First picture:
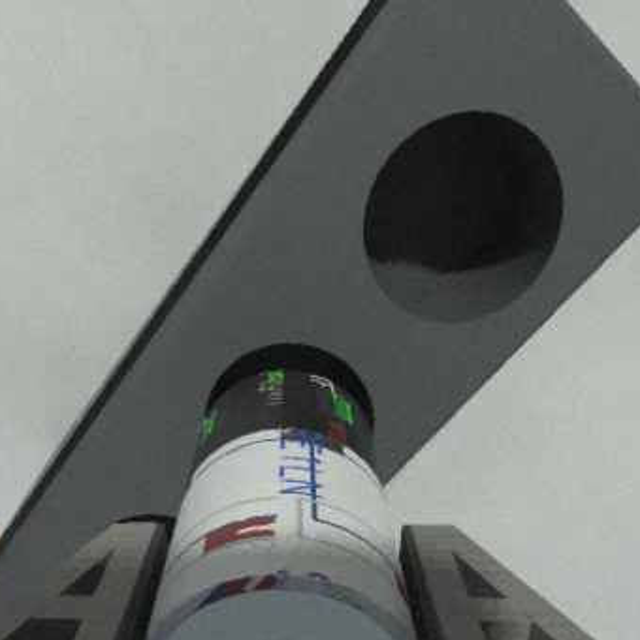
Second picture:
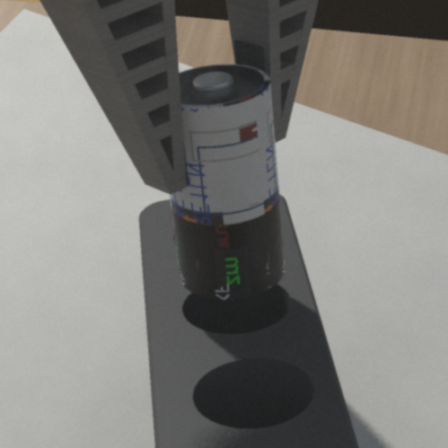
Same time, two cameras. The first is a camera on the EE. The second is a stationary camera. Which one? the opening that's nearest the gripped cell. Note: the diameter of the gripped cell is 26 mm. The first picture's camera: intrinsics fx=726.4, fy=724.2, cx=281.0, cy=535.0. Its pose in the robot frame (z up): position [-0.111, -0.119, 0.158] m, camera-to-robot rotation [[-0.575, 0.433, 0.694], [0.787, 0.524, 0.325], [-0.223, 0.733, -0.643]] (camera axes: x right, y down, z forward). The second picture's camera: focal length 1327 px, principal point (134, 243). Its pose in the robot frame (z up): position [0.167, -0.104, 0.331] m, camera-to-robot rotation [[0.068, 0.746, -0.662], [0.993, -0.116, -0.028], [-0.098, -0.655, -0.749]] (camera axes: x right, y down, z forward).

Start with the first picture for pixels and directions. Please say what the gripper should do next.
It's lined up and straight, so slide it straight in.

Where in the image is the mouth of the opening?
(289, 426)

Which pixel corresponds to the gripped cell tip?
(286, 453)

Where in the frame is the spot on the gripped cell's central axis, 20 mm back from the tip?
(284, 522)

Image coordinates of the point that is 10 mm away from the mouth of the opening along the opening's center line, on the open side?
(289, 454)

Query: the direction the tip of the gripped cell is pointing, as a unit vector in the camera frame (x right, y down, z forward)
[0.02, -0.53, 0.85]

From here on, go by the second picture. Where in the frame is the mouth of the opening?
(236, 304)

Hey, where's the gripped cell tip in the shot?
(232, 273)

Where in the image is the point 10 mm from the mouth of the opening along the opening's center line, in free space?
(233, 269)

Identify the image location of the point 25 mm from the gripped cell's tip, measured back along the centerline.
(223, 182)

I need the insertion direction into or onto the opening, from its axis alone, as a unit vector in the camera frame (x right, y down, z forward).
[0.12, 0.87, 0.47]

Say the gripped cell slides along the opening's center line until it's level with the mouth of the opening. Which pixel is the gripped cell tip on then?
(235, 305)

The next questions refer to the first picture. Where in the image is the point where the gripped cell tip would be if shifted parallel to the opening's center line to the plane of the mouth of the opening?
(286, 427)

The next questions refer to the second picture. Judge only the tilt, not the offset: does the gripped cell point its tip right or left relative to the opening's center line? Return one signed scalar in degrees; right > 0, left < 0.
0
